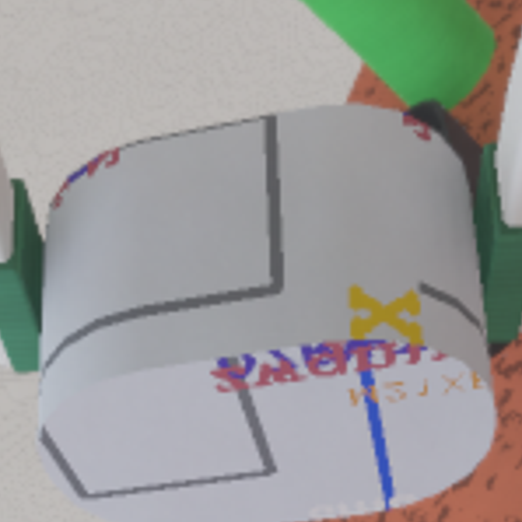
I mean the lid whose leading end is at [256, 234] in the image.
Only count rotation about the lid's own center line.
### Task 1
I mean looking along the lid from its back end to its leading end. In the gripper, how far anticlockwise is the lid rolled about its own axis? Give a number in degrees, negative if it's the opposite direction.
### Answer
8
